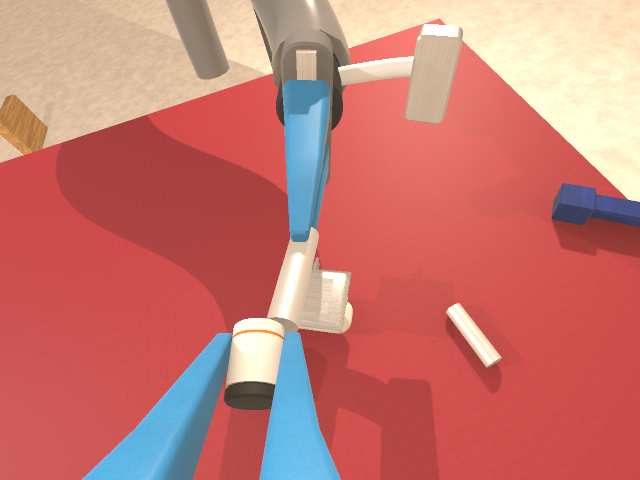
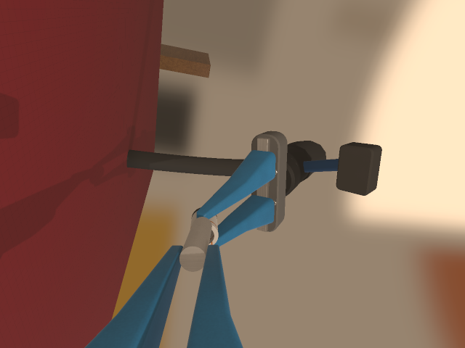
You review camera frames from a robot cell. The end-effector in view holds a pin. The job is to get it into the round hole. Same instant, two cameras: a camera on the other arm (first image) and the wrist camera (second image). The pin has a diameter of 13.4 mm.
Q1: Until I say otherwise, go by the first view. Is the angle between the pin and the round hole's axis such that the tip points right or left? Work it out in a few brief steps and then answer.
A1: Tip at [281, 325]
30 mm back along its center line: [297, 266]
If it were straight, that would be at [285, 263]
The difference has a component of 12.2 px right
At about 2.22 px/mm, that's 12.2 / 2.22 = 5.5 mm
Its tail end leans asin(5.5 / 30) = 11° that way, so its tip points left
So: left
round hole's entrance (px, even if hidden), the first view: [259, 328]
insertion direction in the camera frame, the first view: [0.01, 0.79, -0.61]
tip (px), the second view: [202, 226]
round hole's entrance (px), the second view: [204, 236]
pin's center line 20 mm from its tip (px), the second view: [199, 237]
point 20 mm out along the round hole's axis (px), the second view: [203, 253]
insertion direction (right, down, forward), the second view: [-0.10, -0.29, 0.95]
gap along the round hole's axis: 1.4 mm
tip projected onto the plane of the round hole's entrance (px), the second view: [202, 225]
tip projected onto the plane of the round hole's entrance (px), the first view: [281, 329]
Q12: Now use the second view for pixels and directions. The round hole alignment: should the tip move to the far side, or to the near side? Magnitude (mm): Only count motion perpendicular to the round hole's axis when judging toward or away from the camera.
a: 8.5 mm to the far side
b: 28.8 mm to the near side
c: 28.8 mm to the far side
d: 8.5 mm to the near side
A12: a
